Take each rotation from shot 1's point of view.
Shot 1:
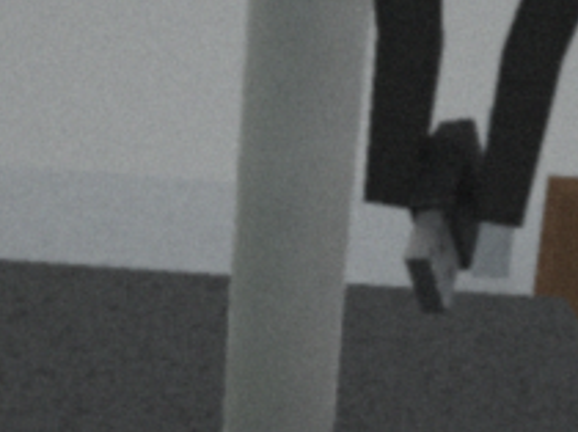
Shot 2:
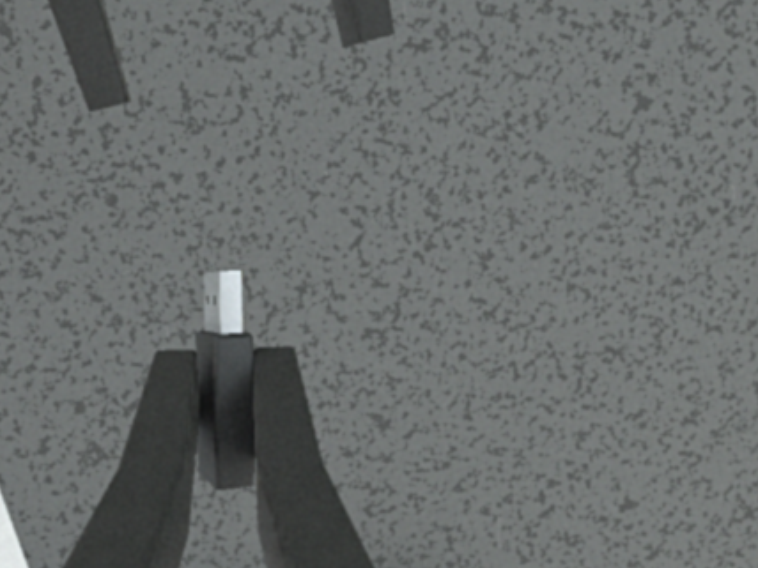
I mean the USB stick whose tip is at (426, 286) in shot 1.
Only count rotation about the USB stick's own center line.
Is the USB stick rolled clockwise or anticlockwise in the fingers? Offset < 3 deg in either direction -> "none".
anticlockwise
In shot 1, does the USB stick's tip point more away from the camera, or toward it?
toward
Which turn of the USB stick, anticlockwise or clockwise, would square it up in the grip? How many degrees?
18 deg clockwise
